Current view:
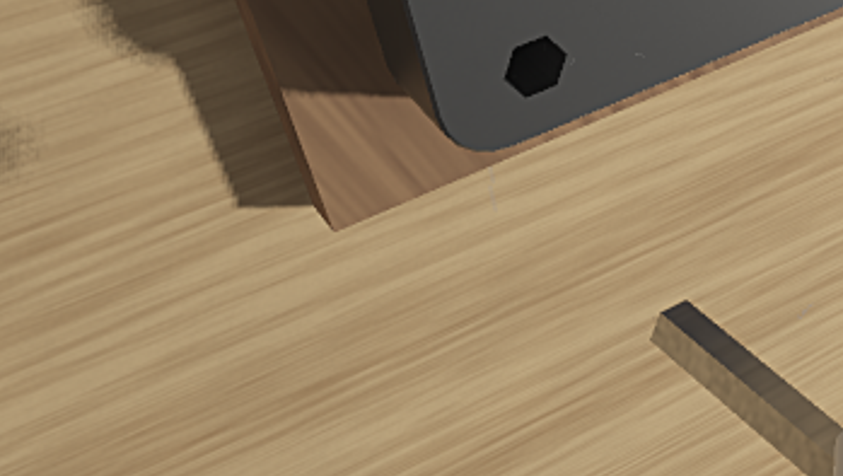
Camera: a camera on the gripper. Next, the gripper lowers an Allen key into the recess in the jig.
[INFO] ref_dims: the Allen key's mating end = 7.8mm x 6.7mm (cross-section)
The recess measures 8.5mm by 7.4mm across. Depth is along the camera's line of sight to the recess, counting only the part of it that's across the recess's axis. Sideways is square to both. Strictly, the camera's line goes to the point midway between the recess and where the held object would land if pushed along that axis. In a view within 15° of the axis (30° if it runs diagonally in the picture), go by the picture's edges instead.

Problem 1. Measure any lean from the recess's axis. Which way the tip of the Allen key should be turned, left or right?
It should be turned to the right.

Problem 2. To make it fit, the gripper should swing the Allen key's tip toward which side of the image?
Right

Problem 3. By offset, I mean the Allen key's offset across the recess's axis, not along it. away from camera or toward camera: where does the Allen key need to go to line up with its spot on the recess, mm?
toward camera, 25.1 mm

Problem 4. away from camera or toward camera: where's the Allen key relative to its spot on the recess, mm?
away from camera, 25.1 mm

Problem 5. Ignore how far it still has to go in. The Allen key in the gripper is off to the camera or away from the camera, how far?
Away from the camera, 25.1 mm.
